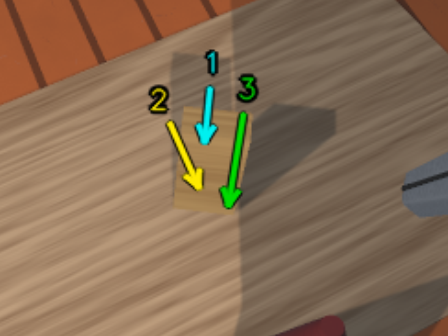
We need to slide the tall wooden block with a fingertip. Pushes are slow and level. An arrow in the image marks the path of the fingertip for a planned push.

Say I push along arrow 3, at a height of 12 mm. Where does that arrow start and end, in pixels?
From [243, 114] to [228, 204]

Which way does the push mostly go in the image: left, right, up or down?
down

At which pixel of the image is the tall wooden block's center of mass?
[210, 163]

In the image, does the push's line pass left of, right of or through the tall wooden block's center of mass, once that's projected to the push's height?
Right of it

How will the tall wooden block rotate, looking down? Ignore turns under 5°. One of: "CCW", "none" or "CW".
CW
